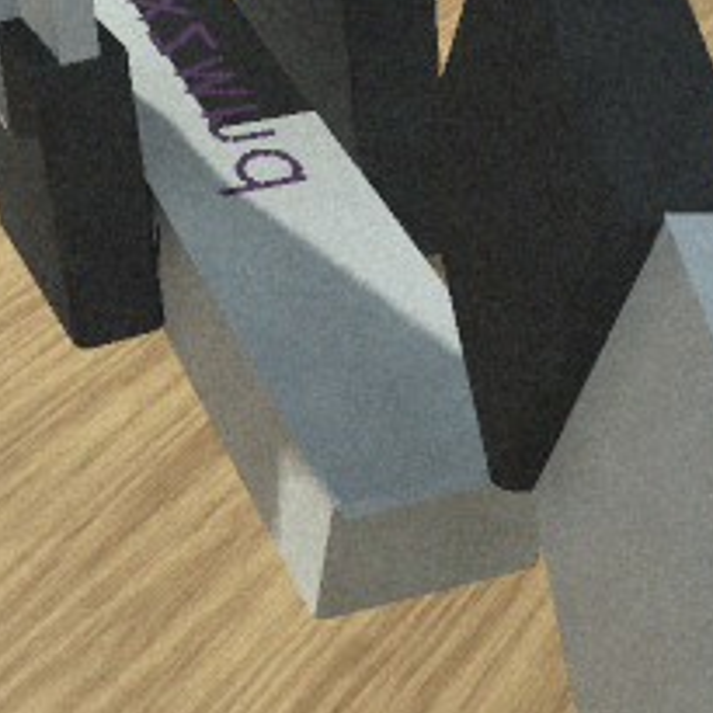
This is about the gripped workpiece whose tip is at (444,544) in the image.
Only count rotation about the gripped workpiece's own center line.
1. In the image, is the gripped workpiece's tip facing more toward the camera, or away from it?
Toward
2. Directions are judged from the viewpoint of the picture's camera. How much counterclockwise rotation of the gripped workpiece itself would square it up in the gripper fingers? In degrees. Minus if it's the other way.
5
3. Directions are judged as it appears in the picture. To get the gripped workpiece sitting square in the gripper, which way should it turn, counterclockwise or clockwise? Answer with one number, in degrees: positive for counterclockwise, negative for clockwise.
5
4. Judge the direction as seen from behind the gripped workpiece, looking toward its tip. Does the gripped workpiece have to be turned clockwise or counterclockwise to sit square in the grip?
Clockwise
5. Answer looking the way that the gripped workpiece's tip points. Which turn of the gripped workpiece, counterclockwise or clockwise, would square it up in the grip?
Clockwise
